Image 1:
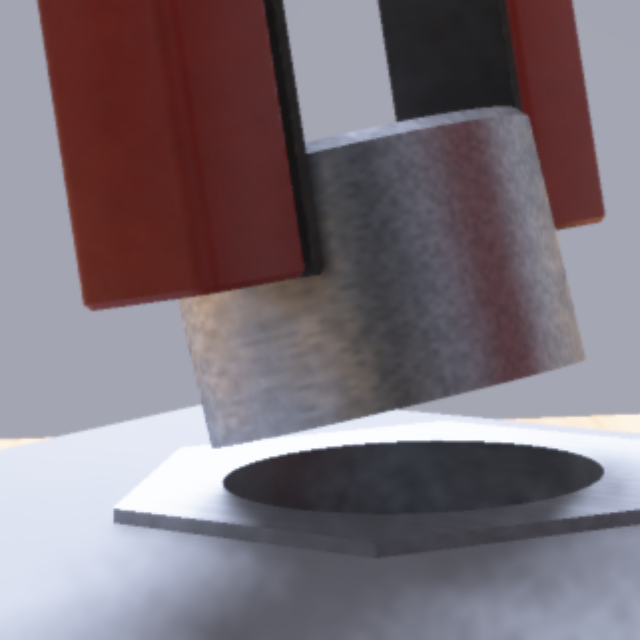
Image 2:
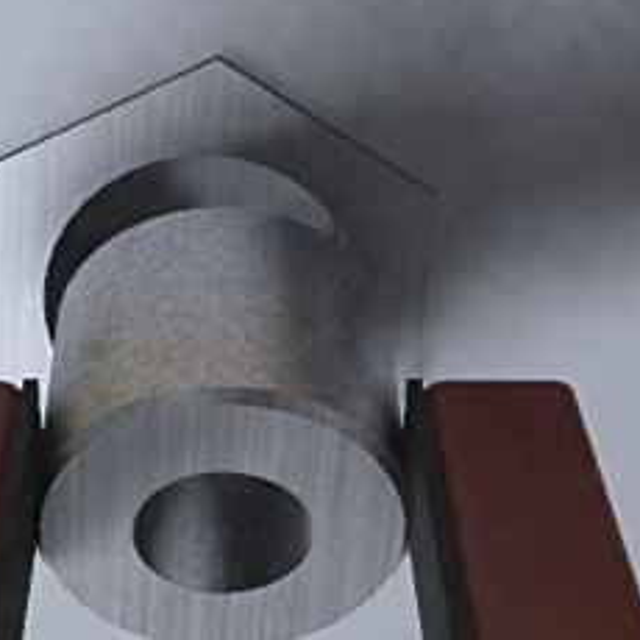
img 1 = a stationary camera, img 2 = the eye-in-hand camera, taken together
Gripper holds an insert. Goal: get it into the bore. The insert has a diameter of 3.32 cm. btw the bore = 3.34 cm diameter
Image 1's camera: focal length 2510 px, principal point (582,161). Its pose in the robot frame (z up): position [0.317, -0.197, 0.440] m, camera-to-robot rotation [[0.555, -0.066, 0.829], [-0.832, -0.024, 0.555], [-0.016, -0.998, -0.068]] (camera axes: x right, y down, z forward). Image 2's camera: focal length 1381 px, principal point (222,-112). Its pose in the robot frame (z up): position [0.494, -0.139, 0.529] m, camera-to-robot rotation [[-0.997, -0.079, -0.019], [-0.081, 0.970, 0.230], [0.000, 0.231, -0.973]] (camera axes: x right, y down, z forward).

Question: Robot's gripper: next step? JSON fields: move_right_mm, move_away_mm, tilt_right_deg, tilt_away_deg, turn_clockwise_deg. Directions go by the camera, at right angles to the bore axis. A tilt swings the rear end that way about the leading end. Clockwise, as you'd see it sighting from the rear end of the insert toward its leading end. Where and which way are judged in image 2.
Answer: {"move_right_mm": -2.1, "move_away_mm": 0.1, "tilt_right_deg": 0, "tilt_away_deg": -14, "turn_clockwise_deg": 0}
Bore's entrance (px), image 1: (414,474)
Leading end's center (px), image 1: (400,403)
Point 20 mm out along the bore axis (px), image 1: (409,247)
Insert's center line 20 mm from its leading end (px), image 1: (348,179)
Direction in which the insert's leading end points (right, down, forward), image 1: [0.23, 0.97, -0.05]
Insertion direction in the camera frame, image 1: [0.02, 1.00, 0.07]
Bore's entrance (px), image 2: (202,302)
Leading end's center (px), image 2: (222,336)
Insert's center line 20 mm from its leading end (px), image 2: (222,507)
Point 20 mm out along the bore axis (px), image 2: (198,417)
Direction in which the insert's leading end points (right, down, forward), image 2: [0.00, -0.46, 0.89]
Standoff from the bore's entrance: 6.6 mm
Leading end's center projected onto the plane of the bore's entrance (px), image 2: (222,302)
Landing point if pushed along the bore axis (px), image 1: (401,478)
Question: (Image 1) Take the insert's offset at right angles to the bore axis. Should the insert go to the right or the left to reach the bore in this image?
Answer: The right
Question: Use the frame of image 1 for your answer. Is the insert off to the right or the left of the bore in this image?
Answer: The left
